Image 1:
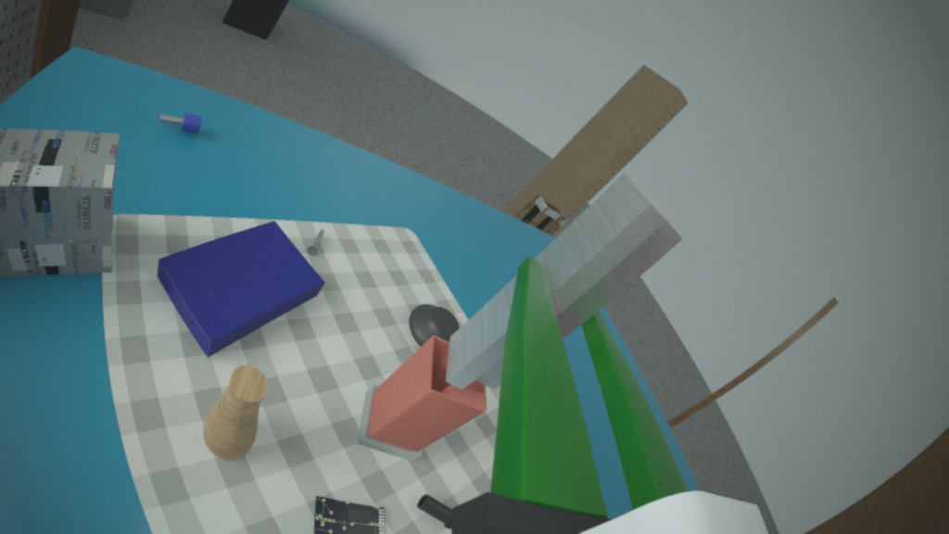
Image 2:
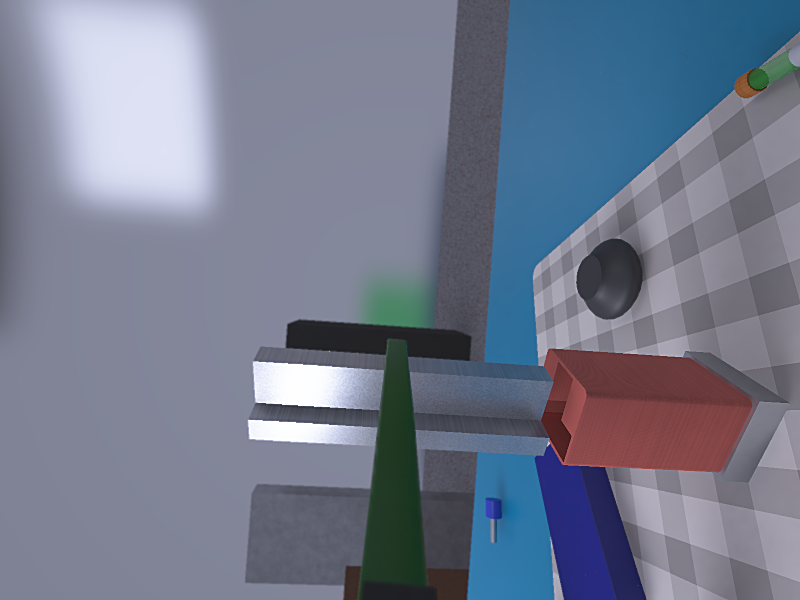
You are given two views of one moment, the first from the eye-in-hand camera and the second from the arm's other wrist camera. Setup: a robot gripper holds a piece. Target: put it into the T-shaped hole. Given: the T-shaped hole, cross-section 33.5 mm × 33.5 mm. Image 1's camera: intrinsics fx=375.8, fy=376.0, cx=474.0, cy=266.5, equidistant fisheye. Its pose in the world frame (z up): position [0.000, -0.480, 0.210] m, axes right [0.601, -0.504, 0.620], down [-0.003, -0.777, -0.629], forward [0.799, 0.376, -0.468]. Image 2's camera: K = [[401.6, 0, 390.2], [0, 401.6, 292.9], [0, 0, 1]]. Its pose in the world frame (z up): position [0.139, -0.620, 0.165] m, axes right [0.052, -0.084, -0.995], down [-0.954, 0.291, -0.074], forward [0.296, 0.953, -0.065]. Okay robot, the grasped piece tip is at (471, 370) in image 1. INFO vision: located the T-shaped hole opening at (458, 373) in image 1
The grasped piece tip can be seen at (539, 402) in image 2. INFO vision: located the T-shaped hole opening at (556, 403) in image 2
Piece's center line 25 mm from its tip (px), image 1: (504, 344)
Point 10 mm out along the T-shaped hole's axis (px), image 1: (470, 364)
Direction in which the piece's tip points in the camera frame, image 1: [-0.62, 0.64, 0.46]
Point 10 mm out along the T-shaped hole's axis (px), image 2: (533, 402)
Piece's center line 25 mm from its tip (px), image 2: (481, 398)
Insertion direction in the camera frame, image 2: [1.00, 0.07, 0.06]
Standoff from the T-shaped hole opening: 8.6 mm
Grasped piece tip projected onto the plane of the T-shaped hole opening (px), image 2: (559, 403)
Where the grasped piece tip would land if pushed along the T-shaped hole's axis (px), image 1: (461, 378)
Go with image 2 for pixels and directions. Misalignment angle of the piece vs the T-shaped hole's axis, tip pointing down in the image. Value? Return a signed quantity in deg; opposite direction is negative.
0.4
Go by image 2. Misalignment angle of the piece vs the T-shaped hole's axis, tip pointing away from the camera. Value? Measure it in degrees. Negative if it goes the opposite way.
-0.5
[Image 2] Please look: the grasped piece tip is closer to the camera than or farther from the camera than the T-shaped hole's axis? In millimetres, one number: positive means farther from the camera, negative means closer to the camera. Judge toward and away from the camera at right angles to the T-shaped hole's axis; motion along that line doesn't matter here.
-3.0
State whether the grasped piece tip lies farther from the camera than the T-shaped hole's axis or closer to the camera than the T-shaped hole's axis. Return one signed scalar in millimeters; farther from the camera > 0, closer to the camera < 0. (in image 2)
-3.0
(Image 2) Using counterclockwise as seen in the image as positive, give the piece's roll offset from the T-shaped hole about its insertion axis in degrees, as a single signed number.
-4.9
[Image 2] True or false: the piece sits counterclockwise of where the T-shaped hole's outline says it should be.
False.
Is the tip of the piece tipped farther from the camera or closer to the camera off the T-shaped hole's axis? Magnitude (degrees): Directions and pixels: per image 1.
0.5° closer
